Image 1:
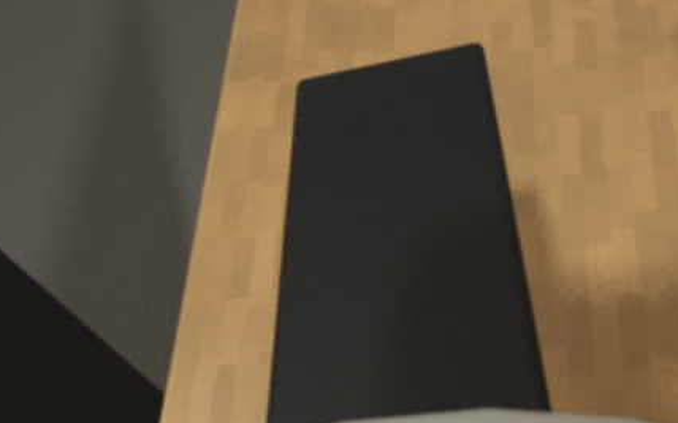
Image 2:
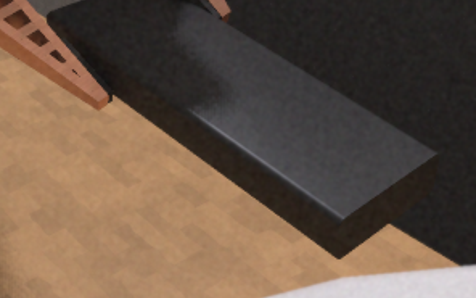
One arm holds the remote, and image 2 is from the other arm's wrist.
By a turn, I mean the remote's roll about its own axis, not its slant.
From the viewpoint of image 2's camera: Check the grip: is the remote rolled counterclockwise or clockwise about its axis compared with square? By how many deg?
Clockwise, 12°
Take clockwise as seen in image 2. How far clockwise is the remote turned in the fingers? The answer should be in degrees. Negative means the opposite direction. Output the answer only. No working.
12
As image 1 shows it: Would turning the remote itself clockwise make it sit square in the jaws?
Yes
